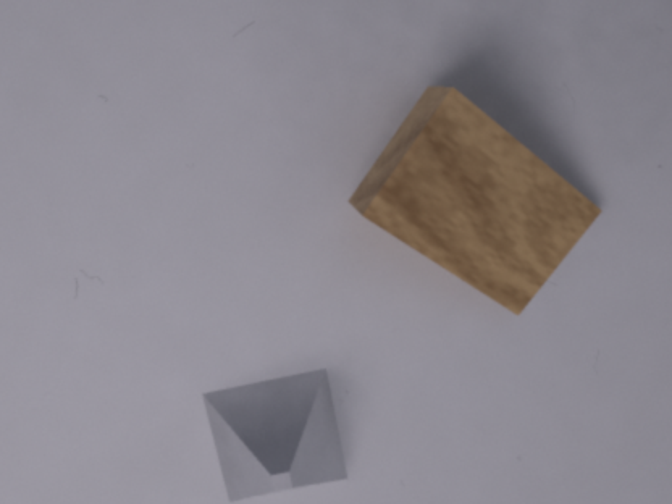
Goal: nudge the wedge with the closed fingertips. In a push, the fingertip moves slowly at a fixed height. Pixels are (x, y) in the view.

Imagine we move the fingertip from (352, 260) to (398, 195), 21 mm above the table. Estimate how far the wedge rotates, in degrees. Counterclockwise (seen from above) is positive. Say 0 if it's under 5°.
-19
